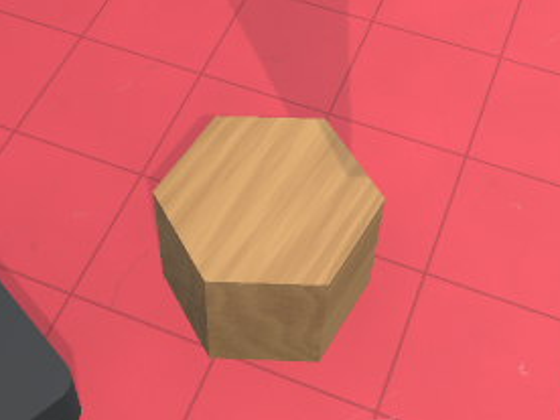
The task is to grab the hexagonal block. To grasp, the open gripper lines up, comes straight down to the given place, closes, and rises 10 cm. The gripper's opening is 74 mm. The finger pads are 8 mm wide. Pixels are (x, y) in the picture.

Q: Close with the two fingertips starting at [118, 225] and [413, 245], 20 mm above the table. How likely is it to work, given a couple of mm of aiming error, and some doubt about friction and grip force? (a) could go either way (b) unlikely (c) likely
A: c
